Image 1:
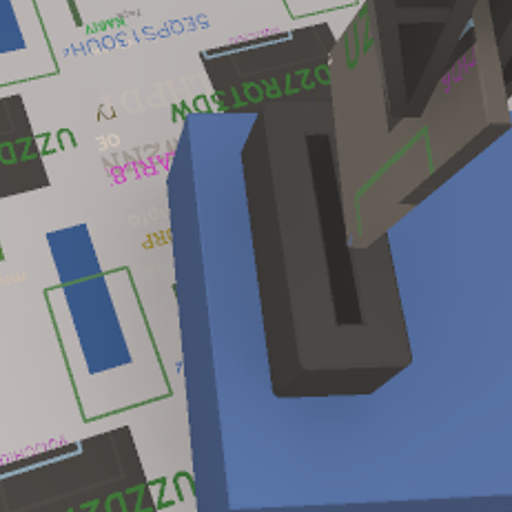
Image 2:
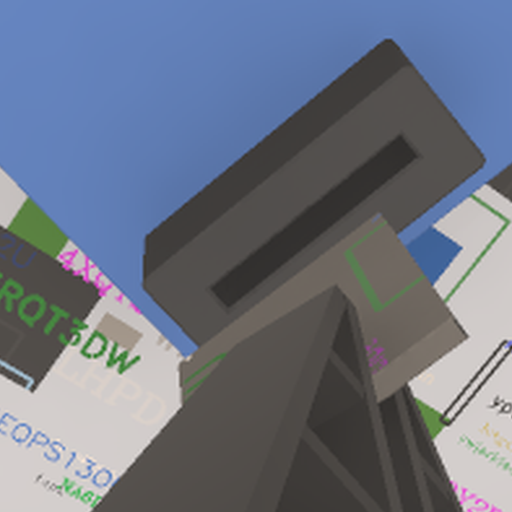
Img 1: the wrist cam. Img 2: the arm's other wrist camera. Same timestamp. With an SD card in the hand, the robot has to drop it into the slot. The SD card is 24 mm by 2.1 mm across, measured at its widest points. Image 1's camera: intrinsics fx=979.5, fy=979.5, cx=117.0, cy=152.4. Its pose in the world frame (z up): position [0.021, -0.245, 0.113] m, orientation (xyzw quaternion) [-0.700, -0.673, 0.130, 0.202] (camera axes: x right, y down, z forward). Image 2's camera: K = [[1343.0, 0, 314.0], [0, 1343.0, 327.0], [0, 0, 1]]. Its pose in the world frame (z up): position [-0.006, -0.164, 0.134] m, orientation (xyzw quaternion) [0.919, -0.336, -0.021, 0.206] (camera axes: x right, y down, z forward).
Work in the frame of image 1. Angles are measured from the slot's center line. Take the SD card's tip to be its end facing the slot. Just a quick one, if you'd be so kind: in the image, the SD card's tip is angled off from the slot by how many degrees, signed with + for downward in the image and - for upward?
-4°
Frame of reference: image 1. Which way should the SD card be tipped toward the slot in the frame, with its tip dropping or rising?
dropping
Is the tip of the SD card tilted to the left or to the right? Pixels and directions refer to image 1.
The tip is tilted to the left.
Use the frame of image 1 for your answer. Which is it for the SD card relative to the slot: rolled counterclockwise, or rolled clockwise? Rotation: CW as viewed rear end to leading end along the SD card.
clockwise
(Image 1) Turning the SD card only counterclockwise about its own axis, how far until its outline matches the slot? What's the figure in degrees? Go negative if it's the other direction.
3
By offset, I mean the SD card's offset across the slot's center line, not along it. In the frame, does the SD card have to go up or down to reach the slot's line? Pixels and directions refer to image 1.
It has to go down in the frame.
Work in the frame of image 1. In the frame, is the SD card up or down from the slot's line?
It's up from the line in the frame.
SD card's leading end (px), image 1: (345, 148)
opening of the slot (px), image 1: (333, 223)
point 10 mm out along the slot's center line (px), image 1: (359, 188)
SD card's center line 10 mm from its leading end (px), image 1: (378, 110)
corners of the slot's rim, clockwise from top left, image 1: (306, 133), (329, 133), (363, 322), (338, 323)
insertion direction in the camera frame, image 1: [-0.09, 0.46, 0.88]
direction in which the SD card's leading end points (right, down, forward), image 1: [-0.14, 0.40, 0.91]
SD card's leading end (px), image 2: (284, 296)
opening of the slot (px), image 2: (313, 224)
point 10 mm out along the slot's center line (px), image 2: (323, 259)
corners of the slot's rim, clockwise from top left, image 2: (210, 290), (401, 135), (419, 157), (228, 310)
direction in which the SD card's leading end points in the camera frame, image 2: [-0.12, -0.32, 0.94]
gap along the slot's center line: 9.6 mm
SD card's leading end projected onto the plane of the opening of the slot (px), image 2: (276, 261)
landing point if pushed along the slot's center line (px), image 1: (322, 184)
